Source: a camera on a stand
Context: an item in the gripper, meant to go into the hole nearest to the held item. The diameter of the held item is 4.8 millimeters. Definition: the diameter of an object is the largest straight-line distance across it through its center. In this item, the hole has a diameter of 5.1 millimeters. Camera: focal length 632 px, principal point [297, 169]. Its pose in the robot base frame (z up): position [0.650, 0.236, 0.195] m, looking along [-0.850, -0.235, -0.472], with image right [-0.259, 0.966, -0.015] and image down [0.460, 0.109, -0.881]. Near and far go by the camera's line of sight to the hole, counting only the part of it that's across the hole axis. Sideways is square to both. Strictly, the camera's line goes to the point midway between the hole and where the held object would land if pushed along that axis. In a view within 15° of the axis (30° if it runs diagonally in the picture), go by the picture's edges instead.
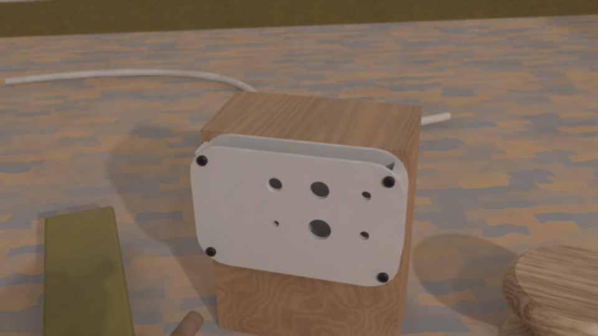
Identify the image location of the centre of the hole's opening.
[274, 185]
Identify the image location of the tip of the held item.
[195, 318]
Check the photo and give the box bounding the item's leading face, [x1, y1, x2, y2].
[187, 310, 204, 326]
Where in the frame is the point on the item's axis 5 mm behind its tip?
[187, 329]
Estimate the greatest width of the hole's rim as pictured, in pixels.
14 px
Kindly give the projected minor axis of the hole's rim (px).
12 px
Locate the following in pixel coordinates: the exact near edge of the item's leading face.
[199, 312]
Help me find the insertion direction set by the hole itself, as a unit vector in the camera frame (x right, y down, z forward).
[0.26, -0.46, 0.85]
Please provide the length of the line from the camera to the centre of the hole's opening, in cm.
22.4 cm
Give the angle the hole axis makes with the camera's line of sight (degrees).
34 degrees
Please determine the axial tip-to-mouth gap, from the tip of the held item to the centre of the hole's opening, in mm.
70.4 mm
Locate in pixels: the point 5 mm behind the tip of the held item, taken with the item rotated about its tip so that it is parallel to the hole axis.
[188, 331]
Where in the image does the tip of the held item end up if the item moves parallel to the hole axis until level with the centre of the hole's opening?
[274, 187]
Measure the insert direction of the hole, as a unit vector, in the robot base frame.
[-1.00, 0.00, 0.00]
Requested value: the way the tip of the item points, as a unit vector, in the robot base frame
[-0.99, 0.05, -0.12]
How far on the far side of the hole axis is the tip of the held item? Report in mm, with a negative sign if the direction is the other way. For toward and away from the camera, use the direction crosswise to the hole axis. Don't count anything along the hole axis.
0.8
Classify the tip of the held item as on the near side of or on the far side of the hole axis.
Far side
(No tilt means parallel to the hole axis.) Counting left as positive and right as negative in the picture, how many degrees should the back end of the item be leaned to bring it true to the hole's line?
-6°
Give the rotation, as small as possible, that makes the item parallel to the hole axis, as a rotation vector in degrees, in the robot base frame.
[0, 7, 3]
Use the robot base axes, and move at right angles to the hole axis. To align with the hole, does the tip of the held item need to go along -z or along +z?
+z
